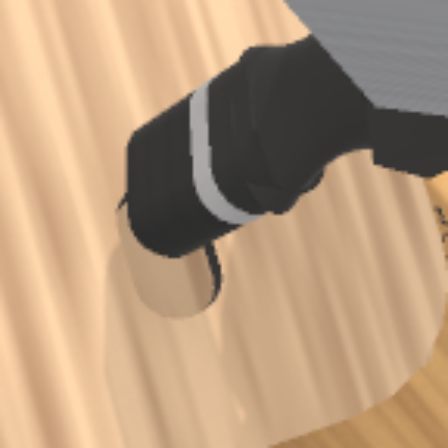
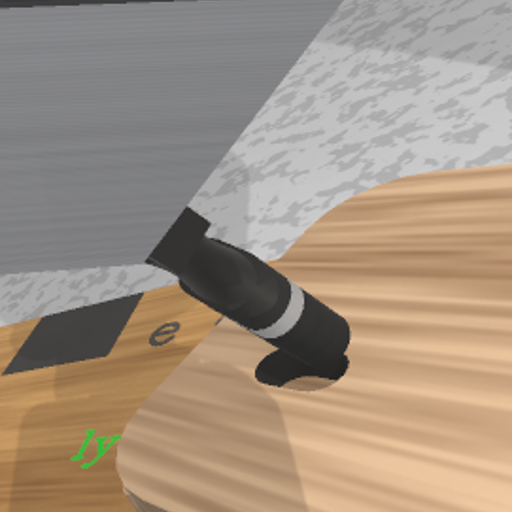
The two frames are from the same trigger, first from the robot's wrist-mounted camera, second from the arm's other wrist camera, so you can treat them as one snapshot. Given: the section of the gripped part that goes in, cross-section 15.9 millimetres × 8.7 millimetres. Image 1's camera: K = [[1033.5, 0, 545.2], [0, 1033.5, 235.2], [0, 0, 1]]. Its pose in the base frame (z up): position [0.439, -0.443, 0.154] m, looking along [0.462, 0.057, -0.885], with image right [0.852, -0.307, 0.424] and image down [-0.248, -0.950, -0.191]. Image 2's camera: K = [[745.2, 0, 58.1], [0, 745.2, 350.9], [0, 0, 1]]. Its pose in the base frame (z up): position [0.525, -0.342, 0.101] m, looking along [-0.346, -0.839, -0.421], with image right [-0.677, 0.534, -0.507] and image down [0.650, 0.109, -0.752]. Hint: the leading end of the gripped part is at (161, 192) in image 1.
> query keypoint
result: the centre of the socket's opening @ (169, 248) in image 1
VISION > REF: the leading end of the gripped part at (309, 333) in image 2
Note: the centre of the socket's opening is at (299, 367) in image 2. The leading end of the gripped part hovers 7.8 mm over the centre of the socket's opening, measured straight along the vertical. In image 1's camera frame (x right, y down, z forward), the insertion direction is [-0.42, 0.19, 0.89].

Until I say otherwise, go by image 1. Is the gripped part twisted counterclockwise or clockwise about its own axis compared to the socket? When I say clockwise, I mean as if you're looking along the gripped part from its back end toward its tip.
clockwise
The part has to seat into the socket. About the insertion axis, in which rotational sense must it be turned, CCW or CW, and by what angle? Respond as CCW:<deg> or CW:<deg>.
CCW:16
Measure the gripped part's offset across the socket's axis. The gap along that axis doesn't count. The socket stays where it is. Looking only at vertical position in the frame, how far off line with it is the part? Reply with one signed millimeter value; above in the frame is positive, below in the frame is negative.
+4.8 mm
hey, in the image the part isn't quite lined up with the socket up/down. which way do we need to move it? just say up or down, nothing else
down
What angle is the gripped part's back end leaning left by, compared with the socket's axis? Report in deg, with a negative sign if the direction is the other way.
-26
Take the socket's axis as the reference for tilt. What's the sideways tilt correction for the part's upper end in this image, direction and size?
Left, 26°
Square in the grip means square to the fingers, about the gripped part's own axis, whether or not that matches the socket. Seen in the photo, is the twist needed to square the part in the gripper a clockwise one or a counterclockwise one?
It's a clockwise twist.
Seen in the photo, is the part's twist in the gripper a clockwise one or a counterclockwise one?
It's a counterclockwise twist.
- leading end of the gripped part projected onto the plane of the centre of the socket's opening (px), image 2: (326, 370)
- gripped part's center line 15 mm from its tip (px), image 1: (242, 144)
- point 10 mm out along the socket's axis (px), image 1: (179, 231)
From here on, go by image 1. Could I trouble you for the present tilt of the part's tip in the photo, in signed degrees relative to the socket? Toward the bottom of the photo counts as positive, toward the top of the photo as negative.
+11°
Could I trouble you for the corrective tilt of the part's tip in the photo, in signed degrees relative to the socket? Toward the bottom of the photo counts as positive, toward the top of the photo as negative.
-11°
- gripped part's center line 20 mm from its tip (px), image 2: (228, 280)
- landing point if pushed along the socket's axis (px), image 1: (154, 207)
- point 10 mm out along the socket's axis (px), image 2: (276, 321)
